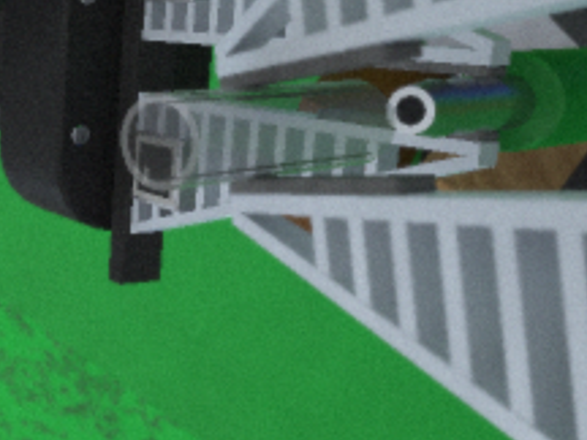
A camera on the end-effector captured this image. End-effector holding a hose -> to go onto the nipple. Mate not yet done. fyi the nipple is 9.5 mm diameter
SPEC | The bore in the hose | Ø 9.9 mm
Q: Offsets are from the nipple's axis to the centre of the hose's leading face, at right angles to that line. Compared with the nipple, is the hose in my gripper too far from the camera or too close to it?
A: It's too close to the camera.
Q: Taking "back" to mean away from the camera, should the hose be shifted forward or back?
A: back
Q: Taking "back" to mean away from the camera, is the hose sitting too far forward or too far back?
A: too far forward
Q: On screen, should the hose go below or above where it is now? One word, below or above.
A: above
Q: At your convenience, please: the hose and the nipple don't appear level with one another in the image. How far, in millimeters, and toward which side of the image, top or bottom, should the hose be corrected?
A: Toward the top, 1 mm
